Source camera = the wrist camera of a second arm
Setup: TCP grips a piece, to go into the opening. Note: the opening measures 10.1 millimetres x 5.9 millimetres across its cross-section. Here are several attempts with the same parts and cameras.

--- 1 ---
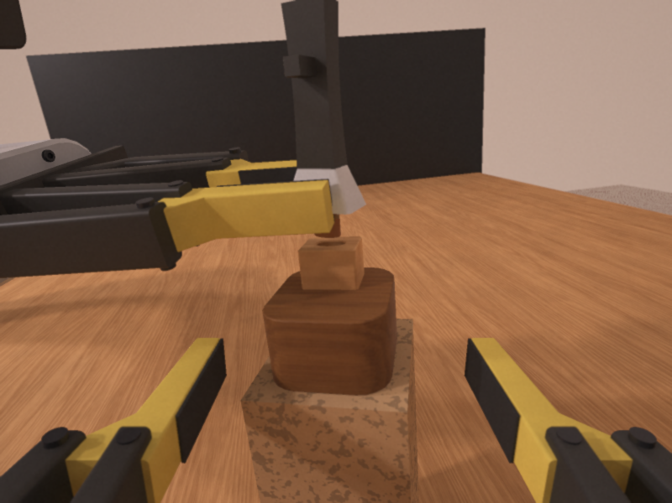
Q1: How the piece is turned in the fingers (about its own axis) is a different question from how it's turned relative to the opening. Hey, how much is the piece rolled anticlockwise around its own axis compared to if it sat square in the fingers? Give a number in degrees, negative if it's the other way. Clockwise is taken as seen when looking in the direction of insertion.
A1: -14
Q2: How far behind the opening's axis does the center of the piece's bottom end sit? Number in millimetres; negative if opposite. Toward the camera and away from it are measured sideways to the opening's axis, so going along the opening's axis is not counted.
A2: -2.9
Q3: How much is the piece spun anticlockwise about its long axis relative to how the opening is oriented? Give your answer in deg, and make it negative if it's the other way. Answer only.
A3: -14
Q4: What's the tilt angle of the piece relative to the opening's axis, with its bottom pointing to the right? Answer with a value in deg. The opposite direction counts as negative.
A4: -1
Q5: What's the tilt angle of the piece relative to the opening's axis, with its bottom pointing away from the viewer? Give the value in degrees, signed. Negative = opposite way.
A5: +2
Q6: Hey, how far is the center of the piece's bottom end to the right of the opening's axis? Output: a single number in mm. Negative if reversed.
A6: -0.8
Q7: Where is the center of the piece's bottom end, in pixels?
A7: (327, 235)
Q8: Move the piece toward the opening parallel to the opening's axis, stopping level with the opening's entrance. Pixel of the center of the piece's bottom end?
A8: (328, 245)
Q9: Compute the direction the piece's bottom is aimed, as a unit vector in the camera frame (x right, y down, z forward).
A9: [0.06, 0.94, 0.33]

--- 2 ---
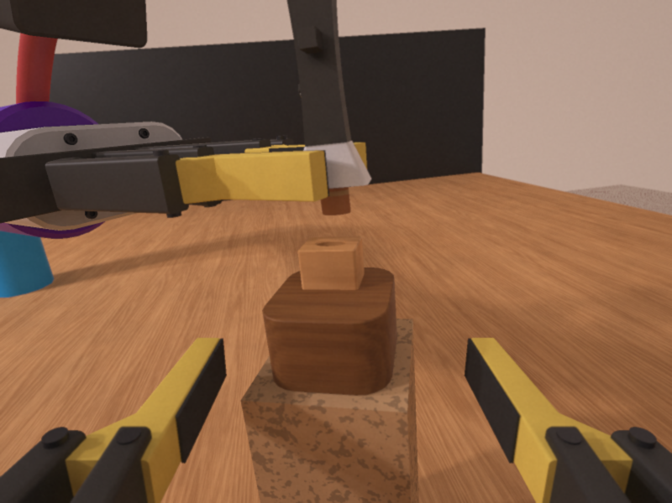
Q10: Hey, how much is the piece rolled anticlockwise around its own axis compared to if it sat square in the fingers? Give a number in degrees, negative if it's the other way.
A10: +21
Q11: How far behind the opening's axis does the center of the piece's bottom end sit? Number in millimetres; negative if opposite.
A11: -0.8
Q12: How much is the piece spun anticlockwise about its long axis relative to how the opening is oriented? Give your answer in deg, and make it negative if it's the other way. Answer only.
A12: +2
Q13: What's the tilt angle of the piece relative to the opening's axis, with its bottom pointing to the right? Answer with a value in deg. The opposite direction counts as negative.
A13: +1
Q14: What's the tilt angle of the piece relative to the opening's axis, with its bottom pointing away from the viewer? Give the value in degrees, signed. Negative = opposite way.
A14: 0
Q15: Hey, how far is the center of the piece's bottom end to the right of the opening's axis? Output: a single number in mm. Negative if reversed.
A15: +2.9
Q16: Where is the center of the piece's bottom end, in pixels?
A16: (336, 213)
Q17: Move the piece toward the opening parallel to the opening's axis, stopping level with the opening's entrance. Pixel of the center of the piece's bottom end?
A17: (339, 243)
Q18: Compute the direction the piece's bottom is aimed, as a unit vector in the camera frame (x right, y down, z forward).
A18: [0.11, 0.95, 0.30]

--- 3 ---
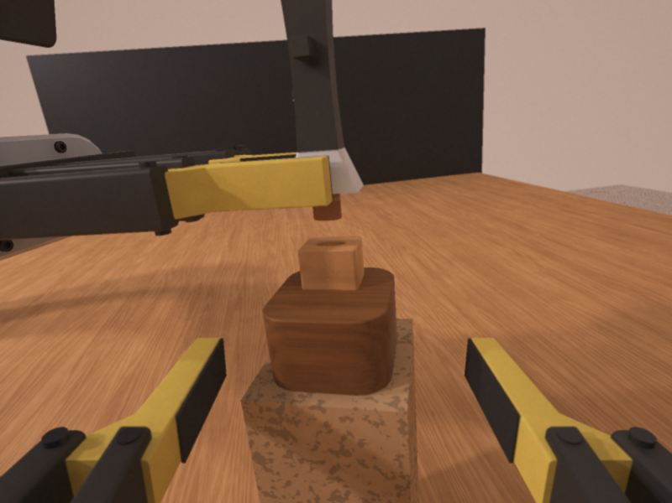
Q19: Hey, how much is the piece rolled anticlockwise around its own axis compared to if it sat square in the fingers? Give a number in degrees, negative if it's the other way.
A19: +1
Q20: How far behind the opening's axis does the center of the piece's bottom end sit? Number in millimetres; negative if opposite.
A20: 0.0
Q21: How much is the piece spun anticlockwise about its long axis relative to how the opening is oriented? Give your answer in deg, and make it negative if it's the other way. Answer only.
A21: 0
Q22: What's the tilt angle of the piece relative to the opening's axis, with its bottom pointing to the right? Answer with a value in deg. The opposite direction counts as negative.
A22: 0
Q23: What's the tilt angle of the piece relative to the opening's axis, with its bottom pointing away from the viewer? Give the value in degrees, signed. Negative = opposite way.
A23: 0
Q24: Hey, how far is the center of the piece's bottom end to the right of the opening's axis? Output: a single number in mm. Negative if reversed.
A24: -0.1
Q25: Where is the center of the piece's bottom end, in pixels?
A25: (327, 218)
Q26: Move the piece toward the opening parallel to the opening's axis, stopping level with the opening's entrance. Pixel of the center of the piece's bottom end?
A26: (330, 243)
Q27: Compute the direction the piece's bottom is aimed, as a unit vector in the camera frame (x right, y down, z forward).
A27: [0.08, 0.95, 0.30]

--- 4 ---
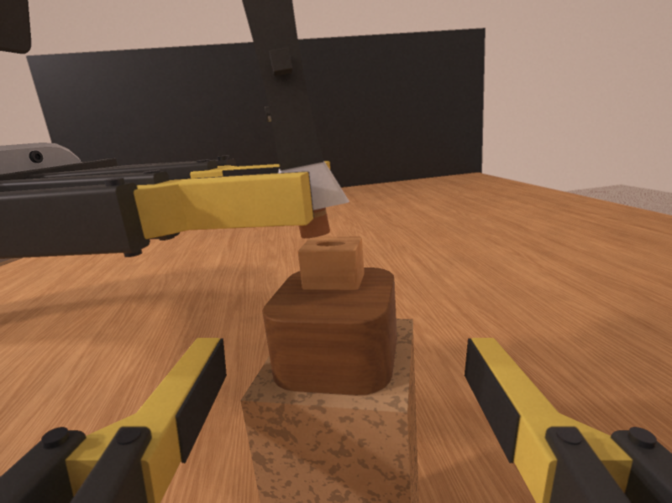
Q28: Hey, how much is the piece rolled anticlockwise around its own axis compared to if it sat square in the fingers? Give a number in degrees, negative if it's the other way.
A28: +20
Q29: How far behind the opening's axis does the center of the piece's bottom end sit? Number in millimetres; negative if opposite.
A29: -5.5
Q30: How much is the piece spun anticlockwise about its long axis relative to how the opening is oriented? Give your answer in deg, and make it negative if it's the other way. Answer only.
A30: +20
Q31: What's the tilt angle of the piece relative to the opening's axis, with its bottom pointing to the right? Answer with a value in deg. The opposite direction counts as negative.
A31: +5
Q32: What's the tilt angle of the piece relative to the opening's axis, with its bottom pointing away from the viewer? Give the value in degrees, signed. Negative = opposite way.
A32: -1
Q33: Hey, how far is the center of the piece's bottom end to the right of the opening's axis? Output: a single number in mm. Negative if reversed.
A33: -4.6
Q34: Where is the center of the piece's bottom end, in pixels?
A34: (315, 235)
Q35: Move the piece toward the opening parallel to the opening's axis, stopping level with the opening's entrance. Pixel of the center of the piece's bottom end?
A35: (317, 249)
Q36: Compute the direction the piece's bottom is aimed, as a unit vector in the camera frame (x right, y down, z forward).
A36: [0.18, 0.94, 0.29]

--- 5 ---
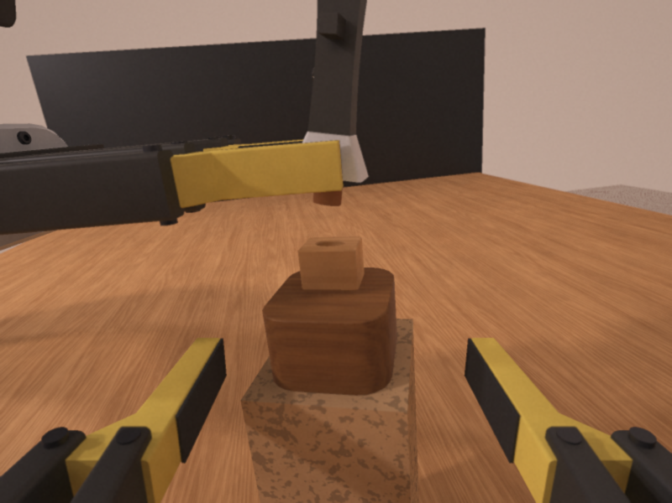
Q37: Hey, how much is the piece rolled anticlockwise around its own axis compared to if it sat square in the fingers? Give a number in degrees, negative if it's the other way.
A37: -9
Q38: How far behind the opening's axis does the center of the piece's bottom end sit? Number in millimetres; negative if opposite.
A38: +0.1
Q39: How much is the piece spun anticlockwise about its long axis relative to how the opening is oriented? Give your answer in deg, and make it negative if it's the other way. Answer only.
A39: -2
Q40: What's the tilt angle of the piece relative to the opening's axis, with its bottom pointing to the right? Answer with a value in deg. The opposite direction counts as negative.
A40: -10
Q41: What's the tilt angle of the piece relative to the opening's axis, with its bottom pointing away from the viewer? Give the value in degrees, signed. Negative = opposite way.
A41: +3
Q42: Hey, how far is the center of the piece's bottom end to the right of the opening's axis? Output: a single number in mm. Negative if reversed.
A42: 0.0
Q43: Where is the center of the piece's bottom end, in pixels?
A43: (326, 203)
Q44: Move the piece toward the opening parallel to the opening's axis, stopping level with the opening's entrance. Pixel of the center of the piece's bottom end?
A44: (330, 243)
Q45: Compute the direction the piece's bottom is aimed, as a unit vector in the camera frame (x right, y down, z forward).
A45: [-0.09, 0.94, 0.33]

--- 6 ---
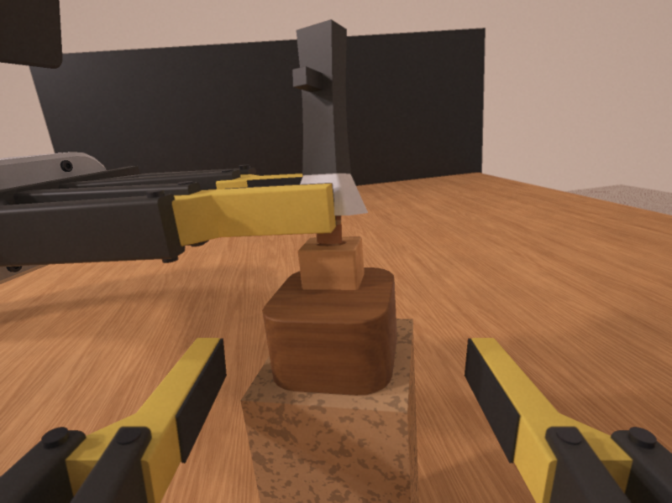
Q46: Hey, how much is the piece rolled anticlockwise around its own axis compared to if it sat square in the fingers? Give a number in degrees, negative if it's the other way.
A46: -20
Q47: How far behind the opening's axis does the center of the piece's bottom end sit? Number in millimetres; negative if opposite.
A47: -1.4
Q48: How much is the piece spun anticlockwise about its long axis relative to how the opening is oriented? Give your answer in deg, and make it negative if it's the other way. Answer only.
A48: -20
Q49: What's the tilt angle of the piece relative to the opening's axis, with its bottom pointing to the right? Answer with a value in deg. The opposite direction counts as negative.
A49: -3
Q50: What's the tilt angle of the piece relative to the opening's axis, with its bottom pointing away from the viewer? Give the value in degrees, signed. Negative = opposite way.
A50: -10
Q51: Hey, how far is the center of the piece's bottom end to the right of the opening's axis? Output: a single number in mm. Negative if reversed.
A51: -0.4
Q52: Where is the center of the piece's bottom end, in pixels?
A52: (329, 242)
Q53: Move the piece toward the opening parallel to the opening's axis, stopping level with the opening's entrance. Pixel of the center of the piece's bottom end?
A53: (329, 244)
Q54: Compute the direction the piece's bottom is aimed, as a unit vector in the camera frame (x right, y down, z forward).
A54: [0.03, 0.99, 0.14]

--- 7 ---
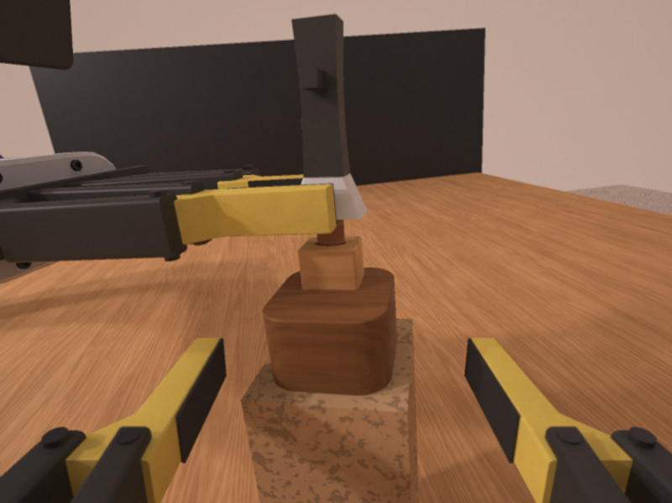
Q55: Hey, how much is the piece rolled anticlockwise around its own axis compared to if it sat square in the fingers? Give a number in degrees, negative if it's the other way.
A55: 0
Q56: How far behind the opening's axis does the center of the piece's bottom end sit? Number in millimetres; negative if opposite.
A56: 0.0
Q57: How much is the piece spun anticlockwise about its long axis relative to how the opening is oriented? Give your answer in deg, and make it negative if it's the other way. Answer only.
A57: -2
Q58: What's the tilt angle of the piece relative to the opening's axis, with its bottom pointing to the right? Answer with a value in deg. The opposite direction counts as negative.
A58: -2
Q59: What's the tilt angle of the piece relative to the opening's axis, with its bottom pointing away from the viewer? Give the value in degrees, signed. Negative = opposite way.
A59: -1
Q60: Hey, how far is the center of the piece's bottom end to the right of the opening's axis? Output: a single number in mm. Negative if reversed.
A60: +0.2
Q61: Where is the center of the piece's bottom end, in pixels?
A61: (331, 242)
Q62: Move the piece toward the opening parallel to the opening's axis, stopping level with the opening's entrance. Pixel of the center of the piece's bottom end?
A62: (331, 243)
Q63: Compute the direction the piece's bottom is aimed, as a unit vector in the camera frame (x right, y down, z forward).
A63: [0.05, 0.96, 0.29]

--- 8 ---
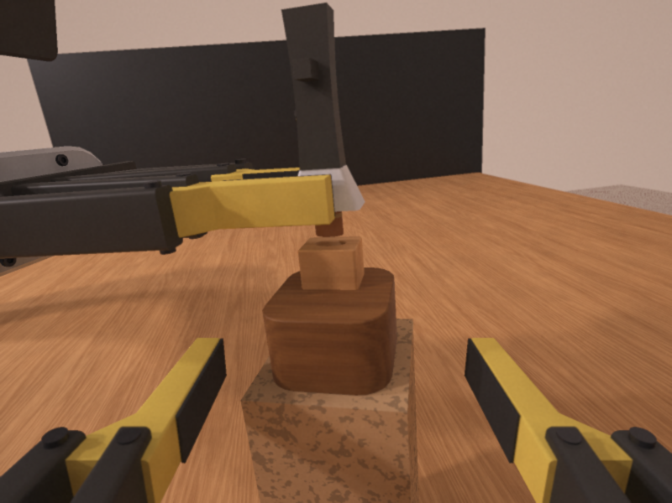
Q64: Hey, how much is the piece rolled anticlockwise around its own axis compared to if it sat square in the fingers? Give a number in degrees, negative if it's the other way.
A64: 0
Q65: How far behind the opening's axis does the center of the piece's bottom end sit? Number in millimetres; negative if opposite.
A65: 0.0
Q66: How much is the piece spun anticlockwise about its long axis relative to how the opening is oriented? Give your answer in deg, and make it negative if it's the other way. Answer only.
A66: 0
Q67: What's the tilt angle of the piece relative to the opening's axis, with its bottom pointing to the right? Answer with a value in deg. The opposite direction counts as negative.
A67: 0
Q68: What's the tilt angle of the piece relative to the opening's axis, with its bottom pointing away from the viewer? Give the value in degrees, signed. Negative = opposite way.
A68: 0
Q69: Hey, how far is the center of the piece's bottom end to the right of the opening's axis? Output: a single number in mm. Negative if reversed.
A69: 0.0
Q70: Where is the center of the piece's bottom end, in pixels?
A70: (329, 234)
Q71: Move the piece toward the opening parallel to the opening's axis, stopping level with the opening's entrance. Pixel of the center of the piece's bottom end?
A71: (330, 243)
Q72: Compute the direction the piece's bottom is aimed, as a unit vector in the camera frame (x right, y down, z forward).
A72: [0.08, 0.95, 0.30]
